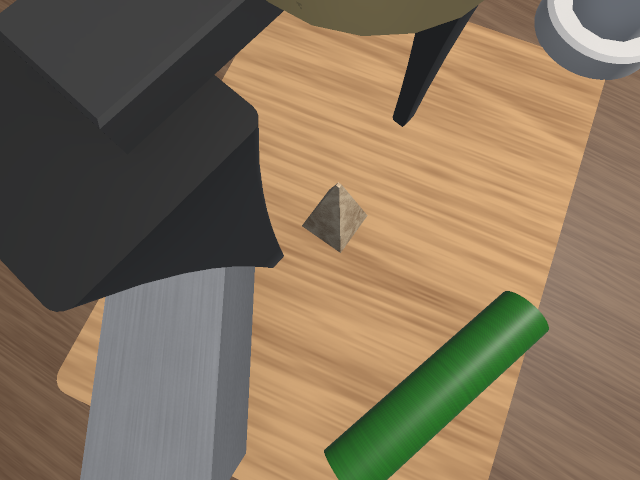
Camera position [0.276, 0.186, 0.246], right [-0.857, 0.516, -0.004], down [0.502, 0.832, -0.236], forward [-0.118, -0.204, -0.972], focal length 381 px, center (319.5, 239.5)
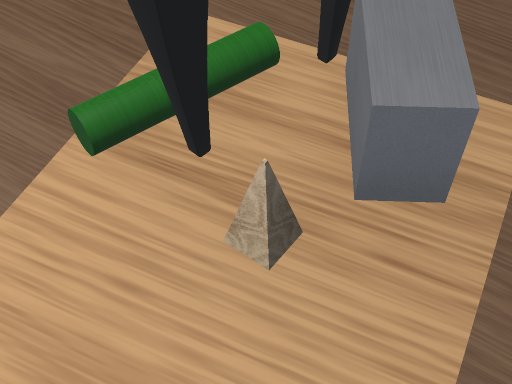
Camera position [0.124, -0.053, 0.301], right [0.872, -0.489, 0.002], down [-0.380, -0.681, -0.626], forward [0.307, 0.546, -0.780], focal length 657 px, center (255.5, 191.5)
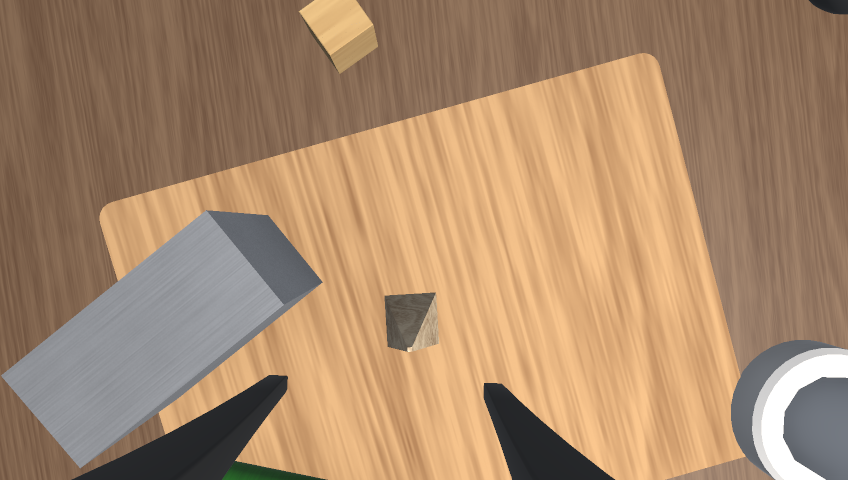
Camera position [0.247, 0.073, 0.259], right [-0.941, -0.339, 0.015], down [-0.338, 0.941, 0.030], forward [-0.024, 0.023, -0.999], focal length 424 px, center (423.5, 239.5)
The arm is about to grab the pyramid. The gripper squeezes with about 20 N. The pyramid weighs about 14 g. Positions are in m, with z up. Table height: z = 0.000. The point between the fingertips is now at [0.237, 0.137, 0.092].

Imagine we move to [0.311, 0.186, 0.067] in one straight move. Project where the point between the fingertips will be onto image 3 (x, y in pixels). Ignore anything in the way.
[202, 413]

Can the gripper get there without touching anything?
No.

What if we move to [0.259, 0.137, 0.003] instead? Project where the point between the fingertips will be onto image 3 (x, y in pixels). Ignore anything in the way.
[363, 319]

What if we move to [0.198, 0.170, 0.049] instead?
[444, 442]

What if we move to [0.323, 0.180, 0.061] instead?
[186, 387]
